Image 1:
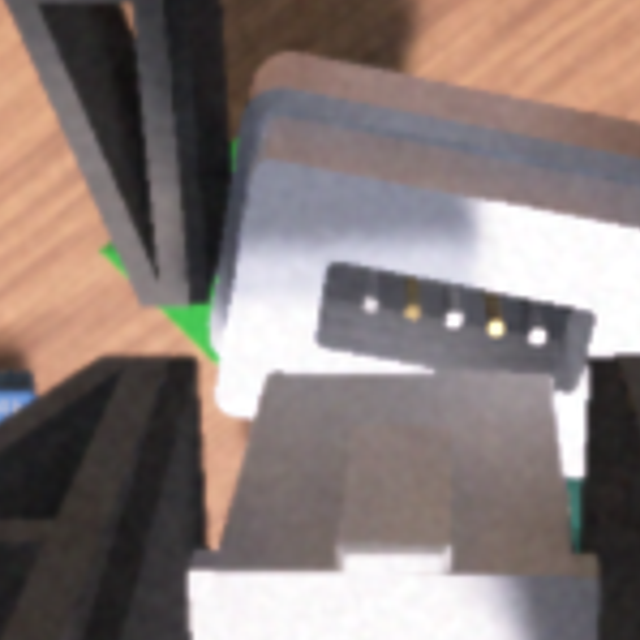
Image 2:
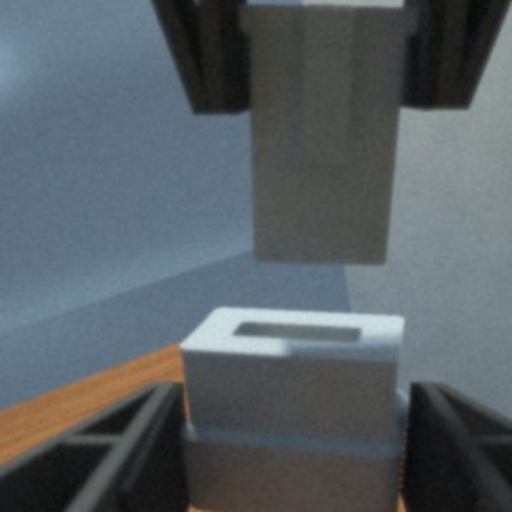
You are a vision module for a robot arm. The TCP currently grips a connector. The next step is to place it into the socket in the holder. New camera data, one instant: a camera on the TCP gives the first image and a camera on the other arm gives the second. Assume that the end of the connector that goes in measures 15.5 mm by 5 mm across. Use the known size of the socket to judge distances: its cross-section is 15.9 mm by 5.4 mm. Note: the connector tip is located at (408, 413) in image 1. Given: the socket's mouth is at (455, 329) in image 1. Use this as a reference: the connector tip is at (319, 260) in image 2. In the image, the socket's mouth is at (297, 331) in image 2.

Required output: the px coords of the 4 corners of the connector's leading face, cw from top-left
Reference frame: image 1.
(263, 368), (553, 371), (550, 457), (267, 454)

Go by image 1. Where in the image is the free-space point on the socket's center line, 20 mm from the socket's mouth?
(469, 467)

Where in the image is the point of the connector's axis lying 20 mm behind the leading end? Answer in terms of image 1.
(397, 585)

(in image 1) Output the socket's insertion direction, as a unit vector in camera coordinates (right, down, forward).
[-0.01, -0.46, 0.89]

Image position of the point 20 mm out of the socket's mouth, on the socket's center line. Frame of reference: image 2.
(293, 153)

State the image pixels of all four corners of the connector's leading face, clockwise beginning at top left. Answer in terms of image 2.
(256, 254), (381, 256), (386, 266), (253, 264)

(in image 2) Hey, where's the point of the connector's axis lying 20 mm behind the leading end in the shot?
(326, 60)

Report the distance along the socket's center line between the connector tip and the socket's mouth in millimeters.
8.3 mm

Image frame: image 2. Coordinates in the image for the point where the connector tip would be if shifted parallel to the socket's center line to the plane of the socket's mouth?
(319, 326)

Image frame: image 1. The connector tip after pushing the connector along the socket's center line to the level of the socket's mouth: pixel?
(407, 360)

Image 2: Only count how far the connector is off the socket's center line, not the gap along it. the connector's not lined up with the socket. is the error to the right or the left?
to the right

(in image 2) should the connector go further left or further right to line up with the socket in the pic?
further left

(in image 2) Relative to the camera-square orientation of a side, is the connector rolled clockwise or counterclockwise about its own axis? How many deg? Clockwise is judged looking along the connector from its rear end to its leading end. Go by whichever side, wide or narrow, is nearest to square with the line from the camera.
Counterclockwise, 2°

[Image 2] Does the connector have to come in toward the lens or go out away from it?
in

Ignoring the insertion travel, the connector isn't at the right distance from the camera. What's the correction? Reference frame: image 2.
Bring it closer to the camera.

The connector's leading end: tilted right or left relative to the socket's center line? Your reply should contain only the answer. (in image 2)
Left

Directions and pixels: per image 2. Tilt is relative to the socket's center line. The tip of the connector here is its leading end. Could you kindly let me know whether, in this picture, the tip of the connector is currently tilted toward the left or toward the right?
The tip is tilted toward the left.

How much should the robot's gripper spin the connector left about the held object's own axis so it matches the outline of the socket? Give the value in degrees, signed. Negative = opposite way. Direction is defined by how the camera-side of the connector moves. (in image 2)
11

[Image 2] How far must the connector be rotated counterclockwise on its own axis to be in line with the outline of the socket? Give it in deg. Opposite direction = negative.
-11
